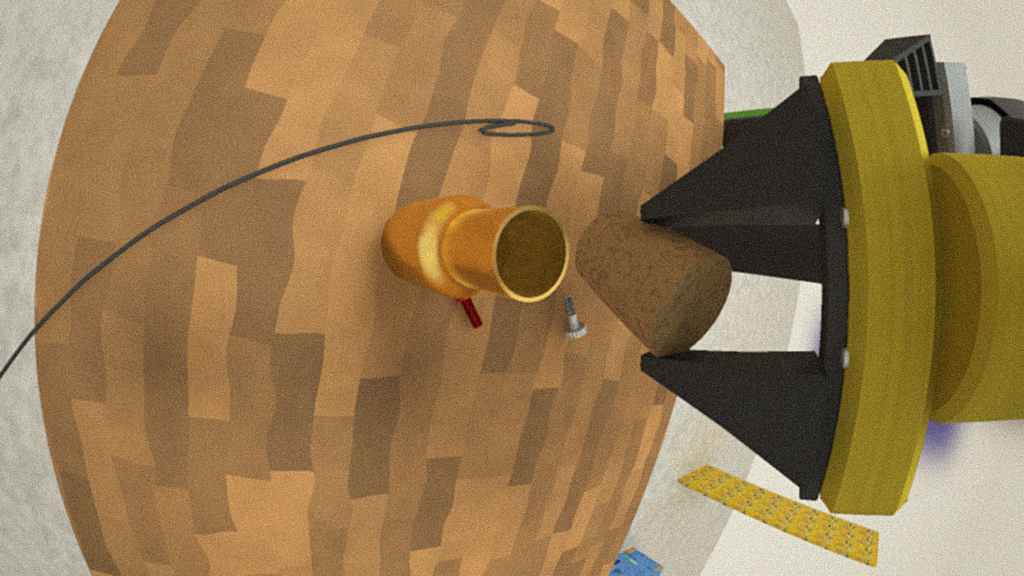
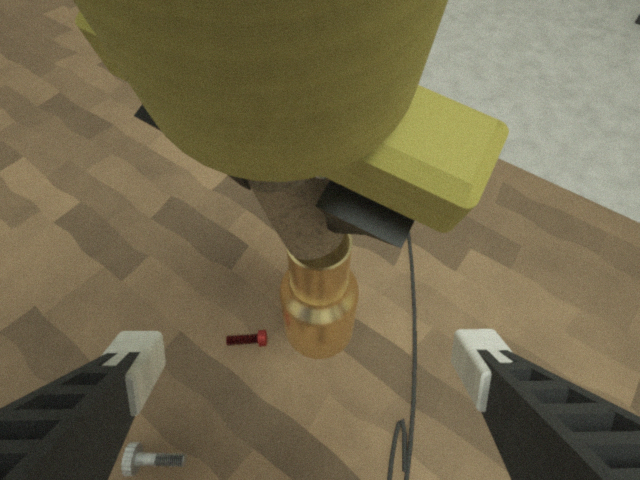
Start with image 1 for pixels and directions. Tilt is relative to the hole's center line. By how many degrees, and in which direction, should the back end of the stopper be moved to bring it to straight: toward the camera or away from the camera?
5°, away from the camera
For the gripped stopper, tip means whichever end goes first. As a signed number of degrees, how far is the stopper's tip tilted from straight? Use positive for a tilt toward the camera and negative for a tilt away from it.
-5°
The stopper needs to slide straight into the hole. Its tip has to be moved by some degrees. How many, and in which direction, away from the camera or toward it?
5 degrees, toward the camera.
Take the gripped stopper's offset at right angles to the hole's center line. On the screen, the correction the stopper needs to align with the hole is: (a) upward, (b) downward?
(b) downward
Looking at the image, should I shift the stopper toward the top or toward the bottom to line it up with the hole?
Shift it toward the bottom of the image.
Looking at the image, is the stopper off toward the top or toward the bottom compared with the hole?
It's off toward the top of the image.
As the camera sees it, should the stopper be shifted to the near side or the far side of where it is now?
the near side
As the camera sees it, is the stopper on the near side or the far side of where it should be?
the far side
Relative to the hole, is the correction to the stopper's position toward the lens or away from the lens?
Toward the lens
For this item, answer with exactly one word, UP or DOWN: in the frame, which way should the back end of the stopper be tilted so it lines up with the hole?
UP
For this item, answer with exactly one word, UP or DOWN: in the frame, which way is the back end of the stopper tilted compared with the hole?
DOWN
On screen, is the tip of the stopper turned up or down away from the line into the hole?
up
